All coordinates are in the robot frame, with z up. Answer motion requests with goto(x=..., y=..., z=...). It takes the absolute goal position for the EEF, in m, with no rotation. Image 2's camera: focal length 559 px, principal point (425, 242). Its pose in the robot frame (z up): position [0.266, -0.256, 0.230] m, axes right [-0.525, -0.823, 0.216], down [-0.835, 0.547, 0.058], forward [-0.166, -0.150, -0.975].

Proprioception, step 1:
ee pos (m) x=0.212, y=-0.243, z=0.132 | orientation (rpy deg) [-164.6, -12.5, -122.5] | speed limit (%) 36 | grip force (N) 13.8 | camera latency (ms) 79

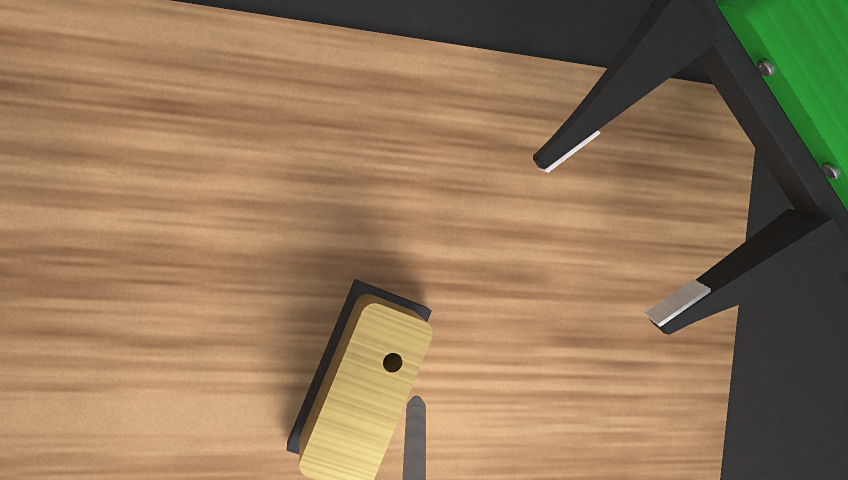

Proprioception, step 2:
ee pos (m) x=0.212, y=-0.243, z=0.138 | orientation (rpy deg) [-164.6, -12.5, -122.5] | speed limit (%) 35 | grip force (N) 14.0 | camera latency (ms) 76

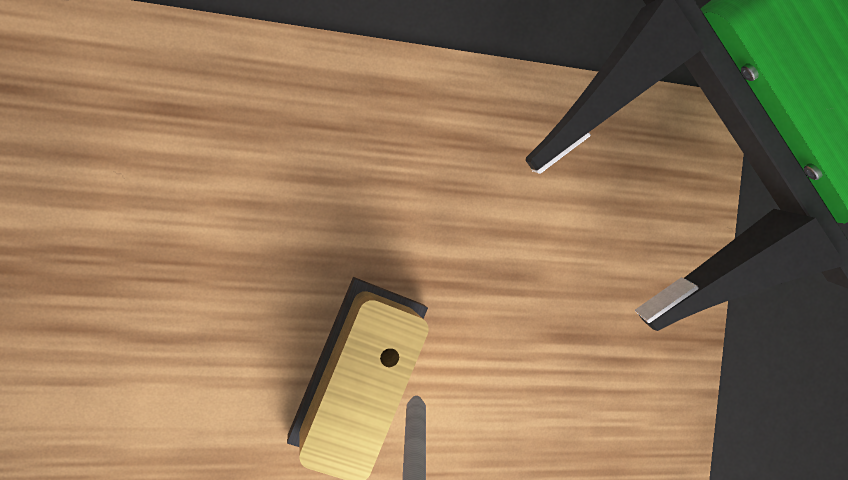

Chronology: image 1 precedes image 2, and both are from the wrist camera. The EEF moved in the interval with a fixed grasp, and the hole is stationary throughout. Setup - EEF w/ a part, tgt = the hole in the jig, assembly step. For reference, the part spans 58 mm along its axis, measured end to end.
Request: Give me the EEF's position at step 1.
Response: x=0.212, y=-0.243, z=0.132
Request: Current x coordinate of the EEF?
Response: 0.212 m
